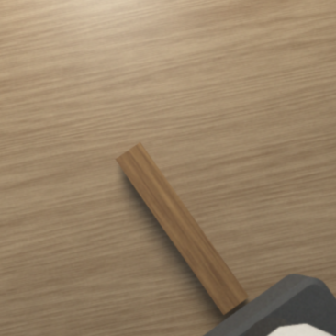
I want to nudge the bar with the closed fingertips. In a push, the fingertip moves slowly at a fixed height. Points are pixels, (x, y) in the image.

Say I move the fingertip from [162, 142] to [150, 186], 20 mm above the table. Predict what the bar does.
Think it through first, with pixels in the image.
In the image, it goes mostly down.
The center of mass is at [181, 227].
The push's line passes left of the center of mass.
Pushing down, left of the center of mass, turns it counterclockwise.
Answer: It slides, and turns counterclockwise by about 15° (seen from above).
